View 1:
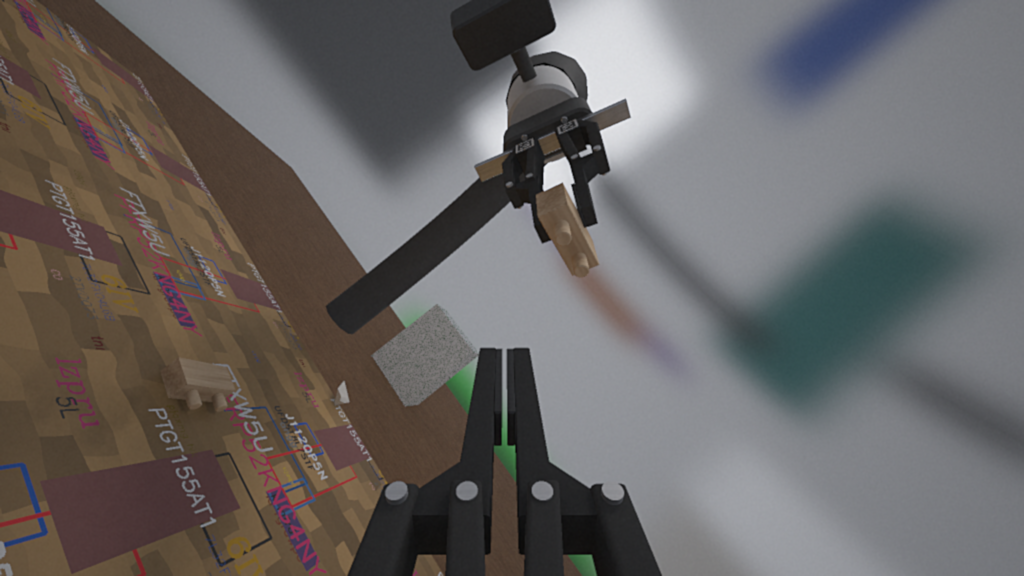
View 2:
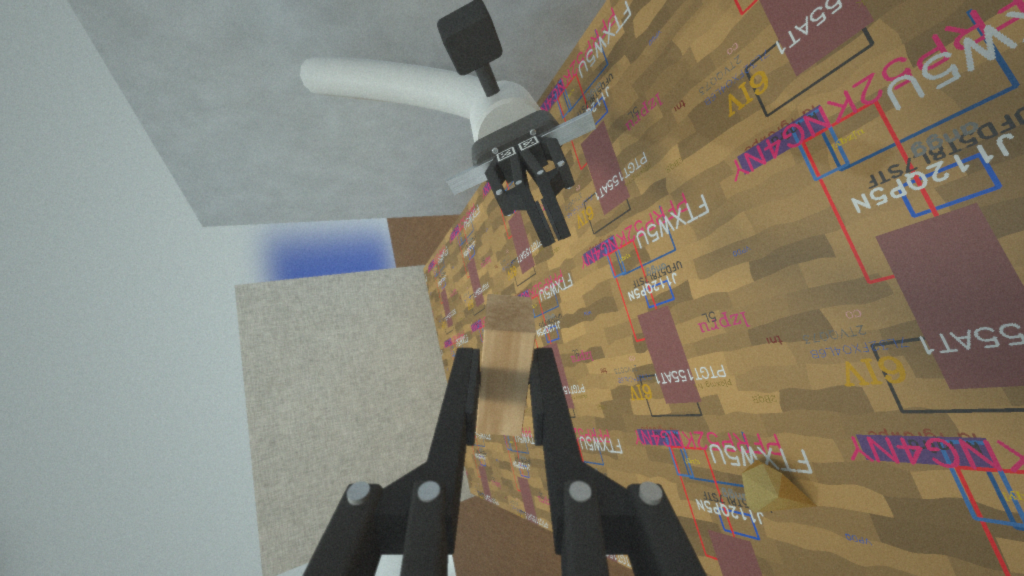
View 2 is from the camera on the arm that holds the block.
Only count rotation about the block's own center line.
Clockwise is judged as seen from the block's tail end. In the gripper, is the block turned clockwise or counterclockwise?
Clockwise

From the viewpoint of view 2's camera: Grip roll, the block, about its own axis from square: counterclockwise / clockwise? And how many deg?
Clockwise, 5 deg
